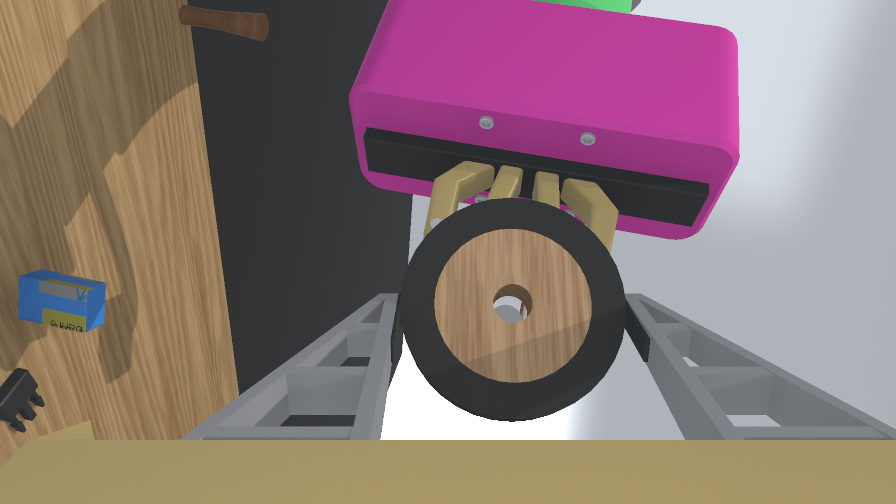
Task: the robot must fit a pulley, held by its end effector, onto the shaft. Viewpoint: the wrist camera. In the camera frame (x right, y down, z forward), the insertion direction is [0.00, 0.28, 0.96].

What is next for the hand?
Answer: It's lined up and straight, so push it straight on.

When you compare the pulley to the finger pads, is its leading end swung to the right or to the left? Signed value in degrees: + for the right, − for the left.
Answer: 1

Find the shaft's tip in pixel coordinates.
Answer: (505, 321)

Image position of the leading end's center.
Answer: (508, 313)

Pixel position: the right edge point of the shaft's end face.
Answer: (522, 321)

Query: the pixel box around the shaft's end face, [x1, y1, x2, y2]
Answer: [489, 304, 522, 337]

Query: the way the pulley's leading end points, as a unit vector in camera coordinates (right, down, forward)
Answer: [0.01, 0.29, 0.96]

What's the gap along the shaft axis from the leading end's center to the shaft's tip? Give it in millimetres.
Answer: Can't tell exactly when looking along the axis: roughly 2 to 21 mm. A look from the side would help.

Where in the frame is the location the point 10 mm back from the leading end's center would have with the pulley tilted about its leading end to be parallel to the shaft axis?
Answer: (512, 305)

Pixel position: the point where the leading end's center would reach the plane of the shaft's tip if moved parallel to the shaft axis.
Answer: (505, 321)
